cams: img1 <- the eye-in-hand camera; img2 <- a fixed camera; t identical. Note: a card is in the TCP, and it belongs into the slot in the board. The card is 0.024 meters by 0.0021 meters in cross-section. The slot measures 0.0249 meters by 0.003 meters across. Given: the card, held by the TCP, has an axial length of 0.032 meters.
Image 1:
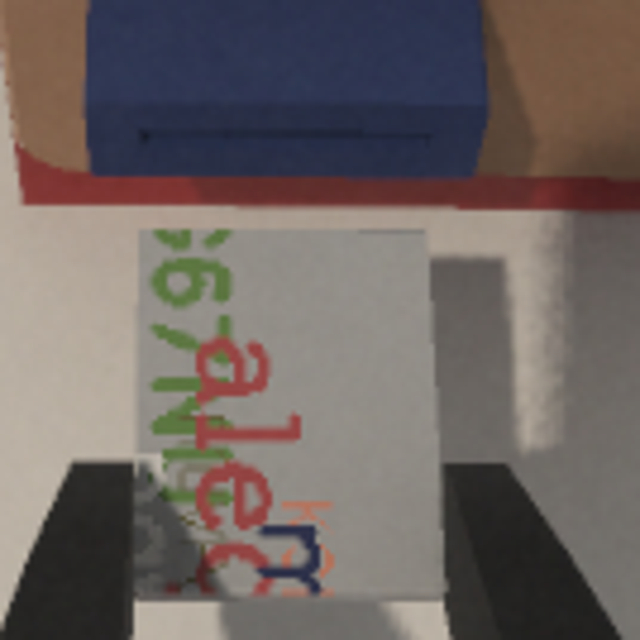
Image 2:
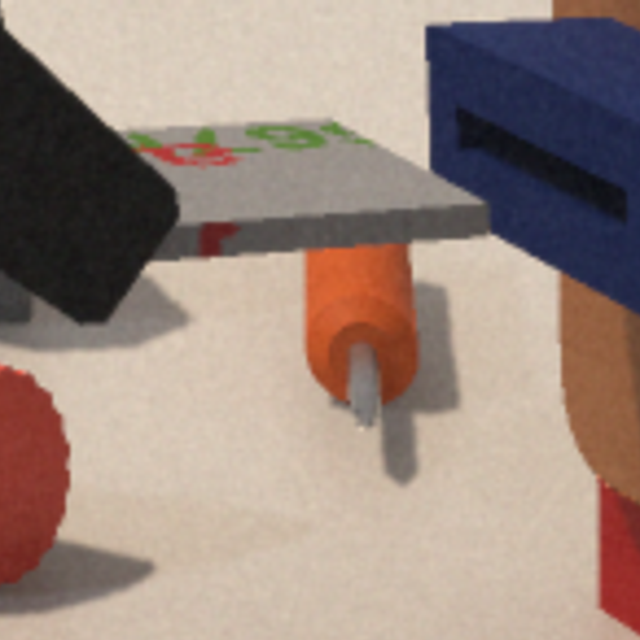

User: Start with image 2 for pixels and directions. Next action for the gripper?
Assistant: It's lined up and straight, so push it straight in.
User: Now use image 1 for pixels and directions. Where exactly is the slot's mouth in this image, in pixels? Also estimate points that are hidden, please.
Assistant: [285, 140]
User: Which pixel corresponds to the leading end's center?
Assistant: [282, 233]
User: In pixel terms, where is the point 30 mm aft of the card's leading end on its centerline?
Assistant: [289, 573]
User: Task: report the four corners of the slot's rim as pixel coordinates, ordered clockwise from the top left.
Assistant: [139, 130], [431, 133], [427, 151], [140, 149]
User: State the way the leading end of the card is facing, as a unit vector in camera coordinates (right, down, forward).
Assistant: [0.00, -0.93, 0.37]
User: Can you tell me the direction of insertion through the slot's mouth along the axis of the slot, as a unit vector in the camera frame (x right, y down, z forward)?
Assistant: [0.00, -0.93, 0.37]
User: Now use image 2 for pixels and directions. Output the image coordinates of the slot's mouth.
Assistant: [538, 169]
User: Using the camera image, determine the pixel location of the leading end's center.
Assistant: [409, 175]
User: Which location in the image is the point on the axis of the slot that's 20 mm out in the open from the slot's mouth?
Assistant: [256, 187]
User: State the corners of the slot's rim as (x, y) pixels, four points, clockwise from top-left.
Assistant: [456, 104], [625, 190], [626, 237], [457, 149]
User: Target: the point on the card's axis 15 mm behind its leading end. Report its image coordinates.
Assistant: [191, 189]
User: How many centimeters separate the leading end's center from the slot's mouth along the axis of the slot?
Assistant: 0.92 cm
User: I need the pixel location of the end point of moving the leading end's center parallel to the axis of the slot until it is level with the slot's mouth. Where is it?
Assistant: [535, 167]
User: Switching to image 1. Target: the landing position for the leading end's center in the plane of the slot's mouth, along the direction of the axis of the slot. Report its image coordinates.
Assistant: [280, 140]
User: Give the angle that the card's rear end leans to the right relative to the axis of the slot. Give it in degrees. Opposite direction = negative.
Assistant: 0
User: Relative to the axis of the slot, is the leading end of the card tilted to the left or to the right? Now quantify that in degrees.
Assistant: 0 deg
